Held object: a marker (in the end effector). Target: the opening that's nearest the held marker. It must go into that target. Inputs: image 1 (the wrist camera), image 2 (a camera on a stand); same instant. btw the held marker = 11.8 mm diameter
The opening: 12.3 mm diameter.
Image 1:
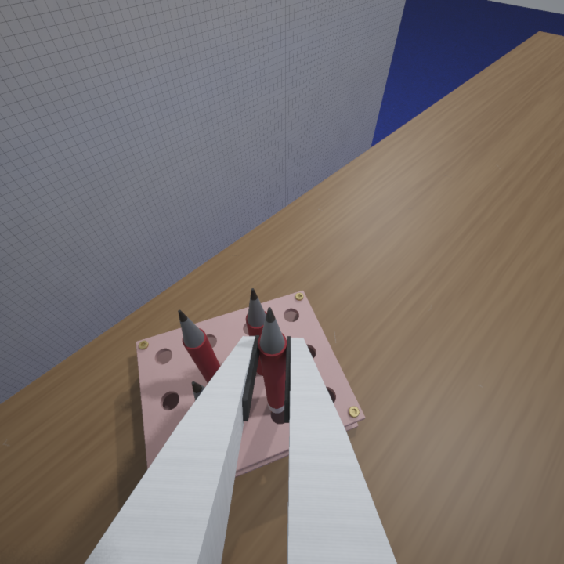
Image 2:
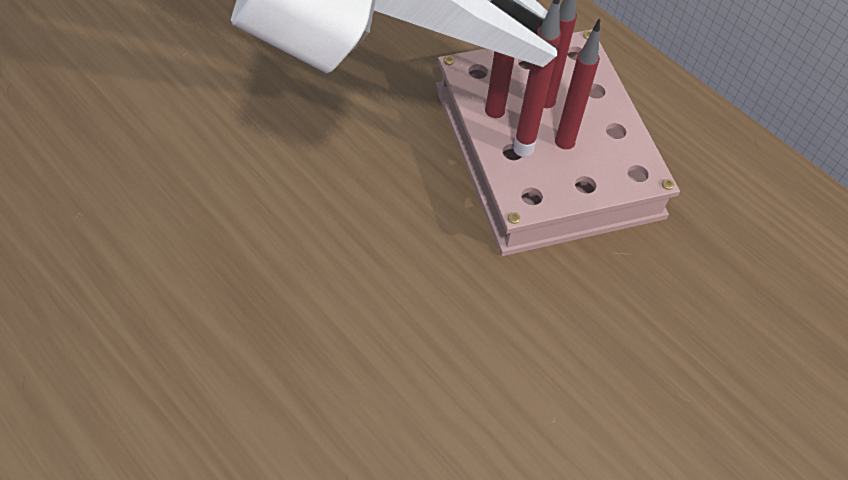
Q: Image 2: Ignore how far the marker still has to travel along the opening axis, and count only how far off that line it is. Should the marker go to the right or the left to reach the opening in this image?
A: The left
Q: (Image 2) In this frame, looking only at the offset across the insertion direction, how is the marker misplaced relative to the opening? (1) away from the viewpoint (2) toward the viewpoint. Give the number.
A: 1
